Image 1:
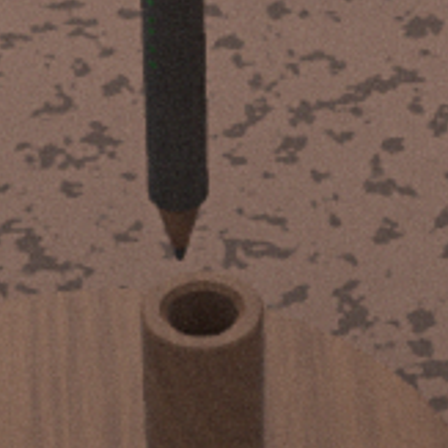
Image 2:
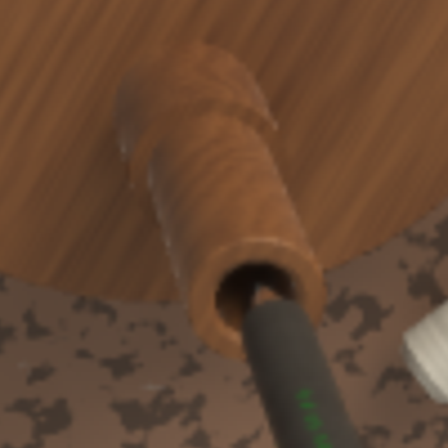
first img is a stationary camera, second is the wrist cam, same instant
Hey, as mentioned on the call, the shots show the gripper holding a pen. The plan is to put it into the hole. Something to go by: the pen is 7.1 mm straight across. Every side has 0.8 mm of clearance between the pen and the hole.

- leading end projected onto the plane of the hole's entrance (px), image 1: [181, 292]

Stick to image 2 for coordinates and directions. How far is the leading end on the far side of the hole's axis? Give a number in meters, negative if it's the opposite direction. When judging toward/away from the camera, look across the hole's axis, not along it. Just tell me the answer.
-0.0039

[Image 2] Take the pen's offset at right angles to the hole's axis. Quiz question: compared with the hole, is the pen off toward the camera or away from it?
Toward it
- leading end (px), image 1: [180, 259]
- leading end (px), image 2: [260, 287]
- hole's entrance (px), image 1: [202, 308]
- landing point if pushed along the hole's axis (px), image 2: [253, 268]
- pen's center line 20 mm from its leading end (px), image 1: [176, 124]
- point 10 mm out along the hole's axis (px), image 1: [200, 243]

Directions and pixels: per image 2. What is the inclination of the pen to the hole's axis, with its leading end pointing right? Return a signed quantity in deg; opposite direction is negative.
0
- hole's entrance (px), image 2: [257, 302]
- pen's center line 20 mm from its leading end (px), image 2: [292, 376]

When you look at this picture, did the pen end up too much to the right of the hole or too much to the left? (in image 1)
left
